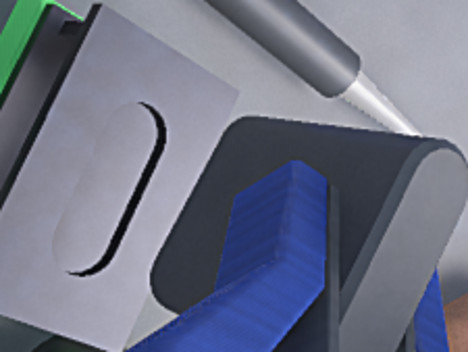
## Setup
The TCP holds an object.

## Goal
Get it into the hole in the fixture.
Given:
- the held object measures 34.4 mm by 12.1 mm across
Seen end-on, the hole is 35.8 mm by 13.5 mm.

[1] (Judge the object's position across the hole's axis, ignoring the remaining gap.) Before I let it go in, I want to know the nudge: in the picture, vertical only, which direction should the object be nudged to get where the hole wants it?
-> Down

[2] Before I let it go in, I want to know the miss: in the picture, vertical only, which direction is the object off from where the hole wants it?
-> Up

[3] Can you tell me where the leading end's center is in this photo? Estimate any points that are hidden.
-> (214, 211)

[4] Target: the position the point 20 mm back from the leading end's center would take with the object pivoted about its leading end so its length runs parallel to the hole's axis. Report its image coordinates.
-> (290, 234)

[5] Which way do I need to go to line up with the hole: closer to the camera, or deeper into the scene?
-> Deeper into the scene.

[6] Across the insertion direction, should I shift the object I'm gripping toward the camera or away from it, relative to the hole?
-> I should shift it away from the camera.

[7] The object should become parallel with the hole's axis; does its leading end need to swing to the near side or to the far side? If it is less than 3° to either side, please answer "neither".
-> near side

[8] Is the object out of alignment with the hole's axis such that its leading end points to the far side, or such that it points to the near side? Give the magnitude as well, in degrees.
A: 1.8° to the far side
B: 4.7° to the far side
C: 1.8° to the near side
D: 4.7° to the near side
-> B

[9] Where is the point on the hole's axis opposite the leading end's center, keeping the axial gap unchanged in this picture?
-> (221, 222)

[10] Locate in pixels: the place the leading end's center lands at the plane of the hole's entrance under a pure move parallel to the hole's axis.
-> (105, 179)

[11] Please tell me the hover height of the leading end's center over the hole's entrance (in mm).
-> 38.2

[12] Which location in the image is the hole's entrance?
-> (111, 188)

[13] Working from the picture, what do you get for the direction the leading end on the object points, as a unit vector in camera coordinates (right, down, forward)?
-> [-0.61, -0.14, 0.78]

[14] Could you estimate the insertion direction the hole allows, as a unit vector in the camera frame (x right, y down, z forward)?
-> [-0.67, -0.16, 0.72]

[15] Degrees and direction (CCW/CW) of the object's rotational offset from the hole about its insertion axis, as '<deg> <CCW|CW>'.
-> 3.8 CW

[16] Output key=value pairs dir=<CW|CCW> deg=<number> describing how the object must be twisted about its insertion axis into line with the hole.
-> dir=CCW deg=3.8

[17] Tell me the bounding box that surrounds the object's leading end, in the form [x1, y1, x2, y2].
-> [155, 123, 271, 303]

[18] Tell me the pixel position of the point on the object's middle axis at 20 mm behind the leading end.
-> (281, 231)

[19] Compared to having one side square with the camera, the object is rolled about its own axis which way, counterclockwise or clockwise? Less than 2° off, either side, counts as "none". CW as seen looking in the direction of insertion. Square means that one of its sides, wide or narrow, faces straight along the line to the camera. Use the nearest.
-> clockwise

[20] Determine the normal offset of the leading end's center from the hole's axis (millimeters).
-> 2.3
